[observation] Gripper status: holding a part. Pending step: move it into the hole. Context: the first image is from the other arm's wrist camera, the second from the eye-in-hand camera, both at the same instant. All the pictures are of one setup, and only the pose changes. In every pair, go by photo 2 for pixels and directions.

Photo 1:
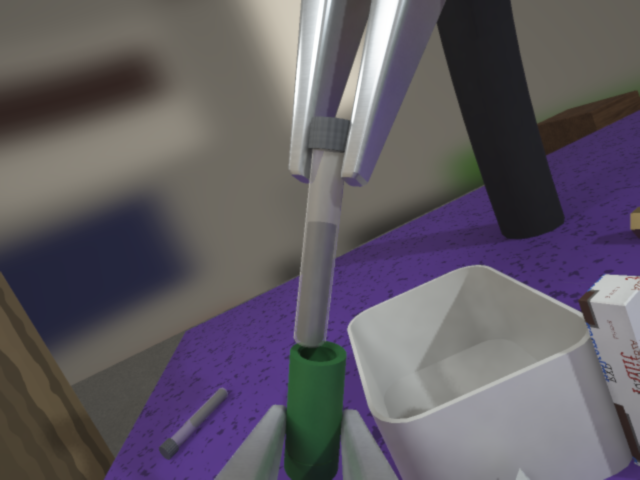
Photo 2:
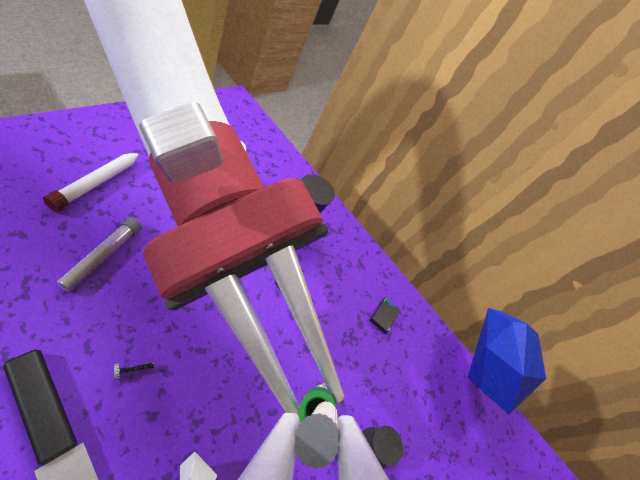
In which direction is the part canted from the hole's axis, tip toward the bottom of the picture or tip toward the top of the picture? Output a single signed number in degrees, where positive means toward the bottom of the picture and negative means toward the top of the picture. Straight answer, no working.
0
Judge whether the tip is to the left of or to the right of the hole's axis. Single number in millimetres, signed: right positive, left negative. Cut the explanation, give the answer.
4.4
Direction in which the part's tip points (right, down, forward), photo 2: [0.04, 0.36, 0.93]

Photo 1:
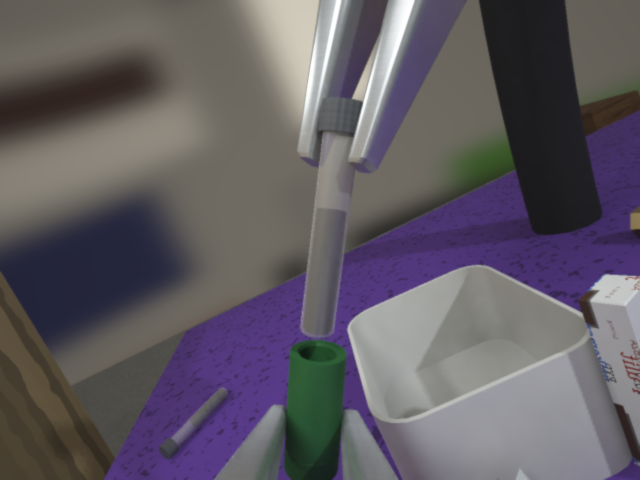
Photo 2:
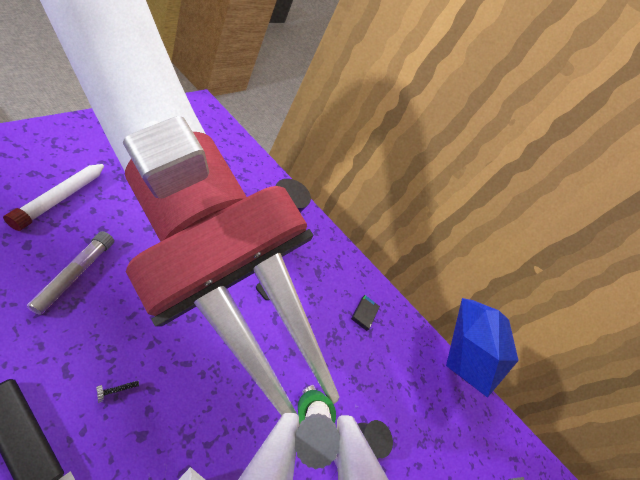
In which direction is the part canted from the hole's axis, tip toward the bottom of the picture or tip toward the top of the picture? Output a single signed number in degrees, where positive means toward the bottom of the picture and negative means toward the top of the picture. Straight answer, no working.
0
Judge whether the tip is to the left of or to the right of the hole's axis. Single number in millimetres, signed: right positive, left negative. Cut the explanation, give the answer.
0.0
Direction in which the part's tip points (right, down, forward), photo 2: [-0.01, 0.35, 0.94]

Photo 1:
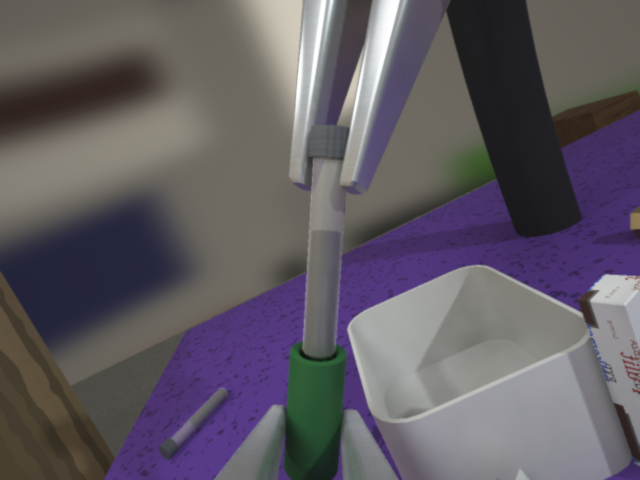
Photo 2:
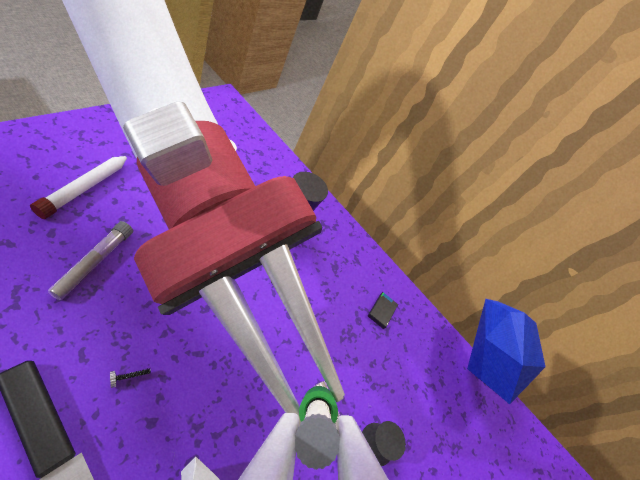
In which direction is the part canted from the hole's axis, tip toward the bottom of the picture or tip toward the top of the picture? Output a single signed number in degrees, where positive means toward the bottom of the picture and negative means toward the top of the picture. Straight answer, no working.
0
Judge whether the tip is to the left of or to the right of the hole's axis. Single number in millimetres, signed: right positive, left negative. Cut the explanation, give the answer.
-0.1
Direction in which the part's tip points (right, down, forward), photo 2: [-0.01, 0.35, 0.94]

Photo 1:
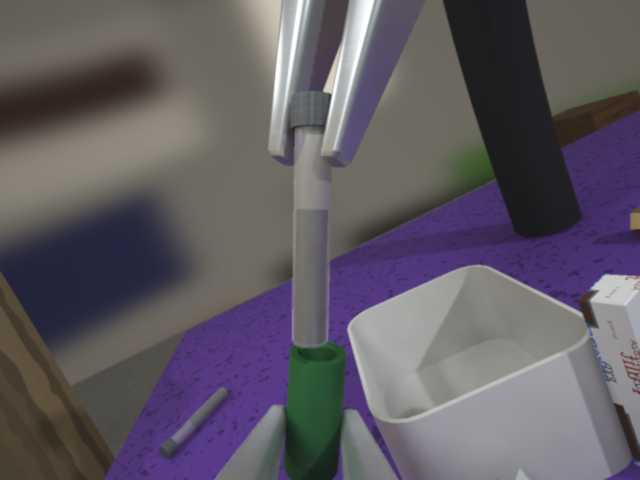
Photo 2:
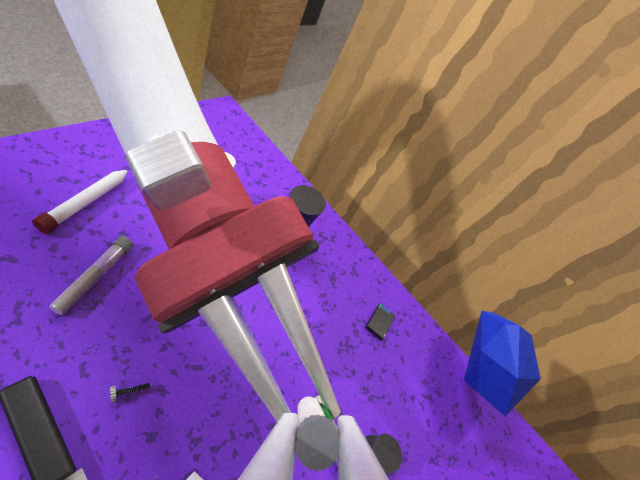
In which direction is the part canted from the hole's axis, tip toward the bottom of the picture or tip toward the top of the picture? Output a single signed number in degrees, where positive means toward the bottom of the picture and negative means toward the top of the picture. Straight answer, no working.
-2
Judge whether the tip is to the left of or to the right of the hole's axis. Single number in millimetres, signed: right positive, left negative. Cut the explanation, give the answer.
-3.3
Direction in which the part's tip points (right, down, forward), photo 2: [-0.08, 0.32, 0.94]
